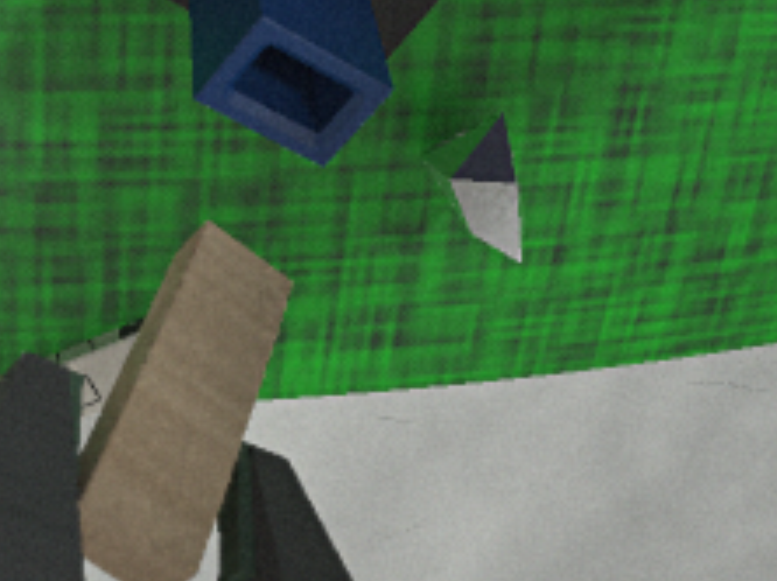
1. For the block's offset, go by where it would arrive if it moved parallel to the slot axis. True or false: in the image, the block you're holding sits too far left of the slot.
True
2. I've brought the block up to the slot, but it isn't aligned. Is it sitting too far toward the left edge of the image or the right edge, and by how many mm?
The left edge, 11 mm
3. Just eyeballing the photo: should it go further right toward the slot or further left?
It should go further right.
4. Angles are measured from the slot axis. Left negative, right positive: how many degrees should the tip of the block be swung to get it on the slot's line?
-14°
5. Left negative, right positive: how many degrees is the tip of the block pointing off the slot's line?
14°
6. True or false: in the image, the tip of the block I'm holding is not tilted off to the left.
True
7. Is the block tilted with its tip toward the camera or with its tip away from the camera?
It's tilted 10° with its tip away from the camera.
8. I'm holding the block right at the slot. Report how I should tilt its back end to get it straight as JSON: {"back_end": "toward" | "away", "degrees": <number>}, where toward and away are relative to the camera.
{"back_end": "away", "degrees": 10}
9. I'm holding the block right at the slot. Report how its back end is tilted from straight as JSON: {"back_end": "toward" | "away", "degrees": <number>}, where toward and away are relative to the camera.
{"back_end": "toward", "degrees": 10}
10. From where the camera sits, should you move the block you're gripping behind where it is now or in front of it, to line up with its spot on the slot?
In front
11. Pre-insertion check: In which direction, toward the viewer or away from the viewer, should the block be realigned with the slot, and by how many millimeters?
Toward the viewer, 12 mm
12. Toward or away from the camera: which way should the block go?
Toward the camera
